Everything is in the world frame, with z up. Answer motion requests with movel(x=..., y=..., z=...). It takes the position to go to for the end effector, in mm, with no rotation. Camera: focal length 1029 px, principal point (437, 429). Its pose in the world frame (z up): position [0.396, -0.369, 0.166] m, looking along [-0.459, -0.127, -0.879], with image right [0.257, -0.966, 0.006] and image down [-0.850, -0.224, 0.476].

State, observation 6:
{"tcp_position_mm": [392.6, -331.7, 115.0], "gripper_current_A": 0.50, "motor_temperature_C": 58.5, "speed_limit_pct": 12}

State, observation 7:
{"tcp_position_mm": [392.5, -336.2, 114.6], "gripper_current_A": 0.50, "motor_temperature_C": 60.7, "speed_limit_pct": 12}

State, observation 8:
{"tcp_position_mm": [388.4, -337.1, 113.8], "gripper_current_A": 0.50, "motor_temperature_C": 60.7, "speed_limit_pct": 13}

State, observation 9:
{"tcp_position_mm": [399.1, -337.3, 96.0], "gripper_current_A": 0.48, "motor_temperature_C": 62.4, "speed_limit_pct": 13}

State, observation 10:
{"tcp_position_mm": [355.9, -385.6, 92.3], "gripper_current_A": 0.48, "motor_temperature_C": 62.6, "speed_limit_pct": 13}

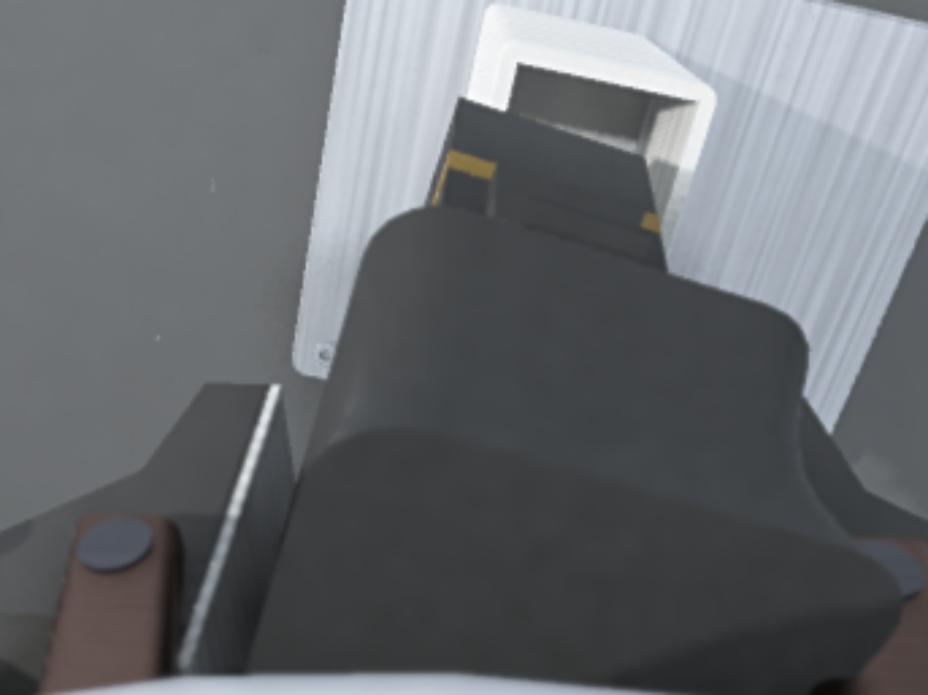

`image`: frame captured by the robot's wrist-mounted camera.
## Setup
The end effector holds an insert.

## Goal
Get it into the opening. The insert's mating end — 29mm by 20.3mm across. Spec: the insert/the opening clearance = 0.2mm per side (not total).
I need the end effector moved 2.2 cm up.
movel(x=355.9, y=-385.6, z=114.3)

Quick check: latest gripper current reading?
0.48 A

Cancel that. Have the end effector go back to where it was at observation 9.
movel(x=399.1, y=-337.3, z=96.0)

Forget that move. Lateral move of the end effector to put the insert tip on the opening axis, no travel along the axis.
movel(x=359.7, y=-392.9, z=92.3)
